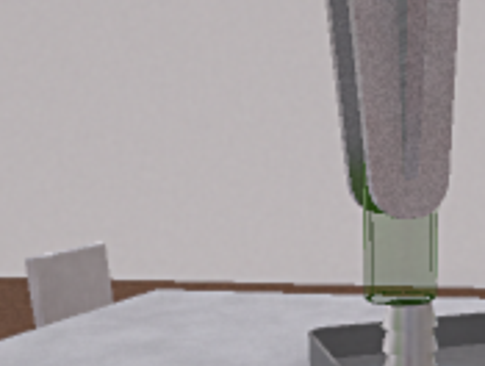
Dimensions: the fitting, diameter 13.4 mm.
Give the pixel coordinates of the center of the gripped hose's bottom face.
[400, 298]
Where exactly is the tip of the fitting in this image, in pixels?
[409, 301]
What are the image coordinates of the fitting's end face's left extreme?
[387, 302]
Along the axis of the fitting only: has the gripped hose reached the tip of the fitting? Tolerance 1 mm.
Yes
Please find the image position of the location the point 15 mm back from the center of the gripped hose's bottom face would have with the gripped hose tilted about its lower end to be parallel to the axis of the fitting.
[399, 232]
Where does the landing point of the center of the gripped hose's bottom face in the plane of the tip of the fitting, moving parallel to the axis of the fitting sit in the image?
[400, 301]
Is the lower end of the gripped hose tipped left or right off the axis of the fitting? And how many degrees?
Left, 1 degree
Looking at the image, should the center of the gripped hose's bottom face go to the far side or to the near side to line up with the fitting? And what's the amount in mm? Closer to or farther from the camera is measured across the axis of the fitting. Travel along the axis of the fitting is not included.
Unclear from this view: somewhere between 8.0 mm to the near side and 6.0 mm to the far side. I'd look again from closer, or from another side.
